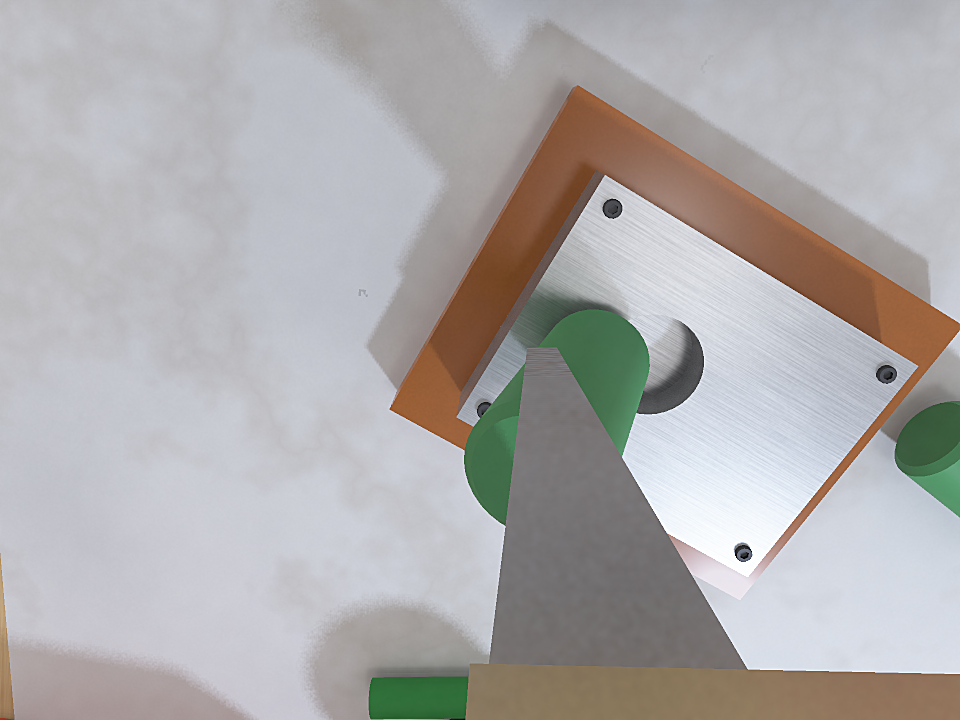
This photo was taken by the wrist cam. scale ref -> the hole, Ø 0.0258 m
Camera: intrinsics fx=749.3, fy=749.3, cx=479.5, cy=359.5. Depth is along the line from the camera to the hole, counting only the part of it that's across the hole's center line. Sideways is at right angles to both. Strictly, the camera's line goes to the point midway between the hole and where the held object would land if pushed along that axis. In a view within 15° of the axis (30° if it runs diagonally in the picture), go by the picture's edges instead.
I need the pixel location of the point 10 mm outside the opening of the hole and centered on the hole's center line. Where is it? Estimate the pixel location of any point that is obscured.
(658, 378)

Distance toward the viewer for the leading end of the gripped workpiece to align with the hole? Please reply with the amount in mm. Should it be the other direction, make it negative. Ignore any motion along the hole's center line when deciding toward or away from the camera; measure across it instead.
-8.5

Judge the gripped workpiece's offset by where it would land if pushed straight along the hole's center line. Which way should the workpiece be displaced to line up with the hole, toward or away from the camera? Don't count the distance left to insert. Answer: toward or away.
away

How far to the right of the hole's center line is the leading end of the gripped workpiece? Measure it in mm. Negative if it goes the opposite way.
-11.0

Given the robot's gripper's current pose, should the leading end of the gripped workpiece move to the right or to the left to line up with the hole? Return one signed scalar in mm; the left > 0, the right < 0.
-11.0

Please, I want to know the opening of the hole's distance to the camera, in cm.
18.8 cm

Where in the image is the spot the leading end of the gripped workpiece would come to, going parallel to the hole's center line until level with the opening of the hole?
(595, 355)

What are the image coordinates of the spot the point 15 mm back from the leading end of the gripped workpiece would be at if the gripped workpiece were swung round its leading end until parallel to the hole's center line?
(604, 379)

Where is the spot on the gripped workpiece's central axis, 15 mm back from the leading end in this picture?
(585, 379)

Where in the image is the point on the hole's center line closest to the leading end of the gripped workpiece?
(653, 369)

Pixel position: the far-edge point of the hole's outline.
(671, 409)

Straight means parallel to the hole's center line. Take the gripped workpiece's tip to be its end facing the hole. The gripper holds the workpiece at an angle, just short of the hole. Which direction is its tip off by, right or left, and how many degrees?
Right, 15 degrees

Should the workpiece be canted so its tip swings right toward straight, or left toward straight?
Left

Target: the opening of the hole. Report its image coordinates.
(650, 365)

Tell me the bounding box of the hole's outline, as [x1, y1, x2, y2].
[598, 314, 704, 414]

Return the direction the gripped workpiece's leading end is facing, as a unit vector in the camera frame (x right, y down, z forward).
[0.31, -0.31, 0.90]
